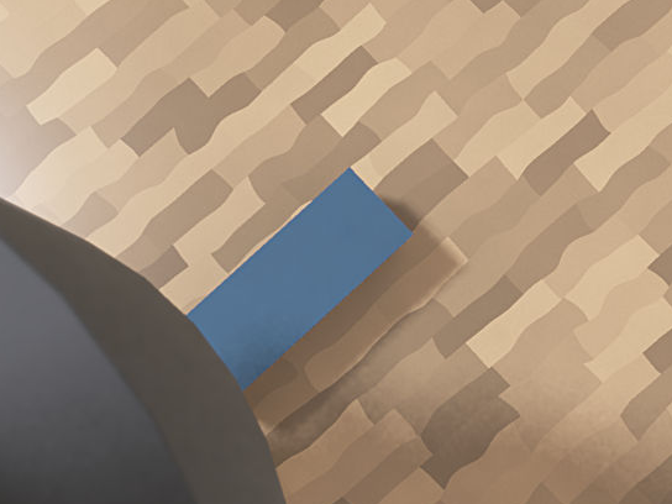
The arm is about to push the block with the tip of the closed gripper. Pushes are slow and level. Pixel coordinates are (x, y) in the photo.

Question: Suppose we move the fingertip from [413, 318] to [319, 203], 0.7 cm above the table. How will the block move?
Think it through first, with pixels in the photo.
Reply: In the photo, it goes mostly up.
The center of mass is at [283, 294].
The push's line passes right of the center of mass.
Pushing up, right of the center of mass, turns it counterclockwise.
Answer: It slides, and turns counterclockwise by about 40° (seen from above).
